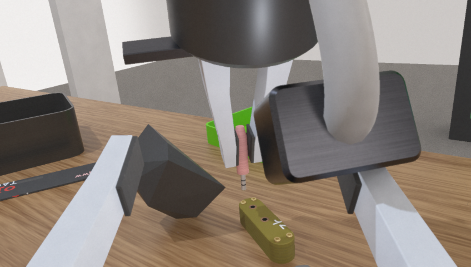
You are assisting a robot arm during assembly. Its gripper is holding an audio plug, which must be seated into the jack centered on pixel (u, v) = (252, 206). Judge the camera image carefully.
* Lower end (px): (243, 189)
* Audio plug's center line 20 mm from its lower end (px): (242, 164)
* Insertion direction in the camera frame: [0.08, 0.93, 0.35]
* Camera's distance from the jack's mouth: 28.1 cm
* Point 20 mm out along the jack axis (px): (251, 183)
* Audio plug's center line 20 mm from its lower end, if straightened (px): (241, 164)
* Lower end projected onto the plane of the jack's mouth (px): (245, 211)
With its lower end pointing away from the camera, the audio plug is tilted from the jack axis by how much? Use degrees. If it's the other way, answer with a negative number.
0
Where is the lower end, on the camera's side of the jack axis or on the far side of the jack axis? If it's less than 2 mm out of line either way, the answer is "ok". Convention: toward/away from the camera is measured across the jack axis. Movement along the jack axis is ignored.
Camera's side
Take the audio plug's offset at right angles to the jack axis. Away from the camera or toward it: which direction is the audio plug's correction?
Away from the camera.
